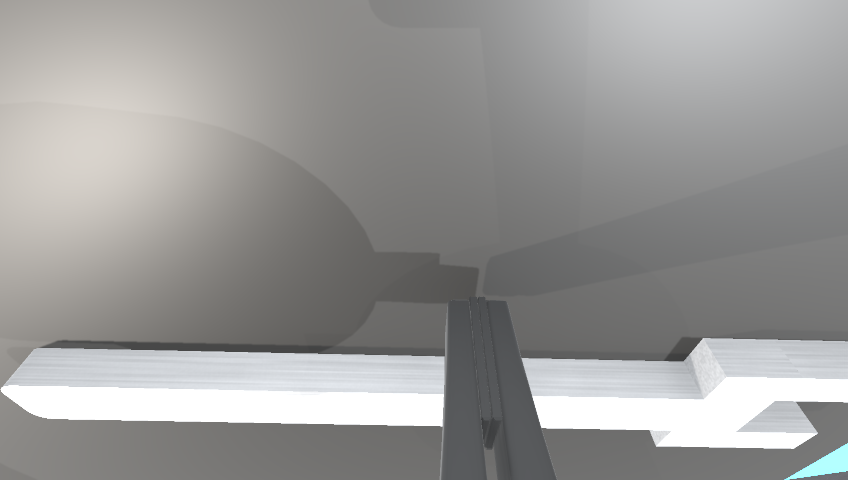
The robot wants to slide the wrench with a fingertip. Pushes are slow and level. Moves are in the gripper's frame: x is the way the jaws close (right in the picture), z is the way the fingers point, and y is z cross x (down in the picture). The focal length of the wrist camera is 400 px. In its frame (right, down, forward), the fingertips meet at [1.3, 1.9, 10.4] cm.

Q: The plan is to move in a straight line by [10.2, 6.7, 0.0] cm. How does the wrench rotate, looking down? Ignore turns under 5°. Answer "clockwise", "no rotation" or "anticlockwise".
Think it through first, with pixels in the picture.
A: The push goes from [474, 314] to [729, 429].
In the picture, it goes mostly right.
The center of mass is at [471, 392]. Projected to the push's height, it's at [472, 400].
The push's line passes above the center of mass.
Pushing right, above the center of mass, turns it clockwise.
Answer: clockwise

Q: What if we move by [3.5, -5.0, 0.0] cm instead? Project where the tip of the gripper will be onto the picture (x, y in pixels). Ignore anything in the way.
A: [695, 143]

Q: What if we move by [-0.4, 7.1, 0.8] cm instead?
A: [444, 409]
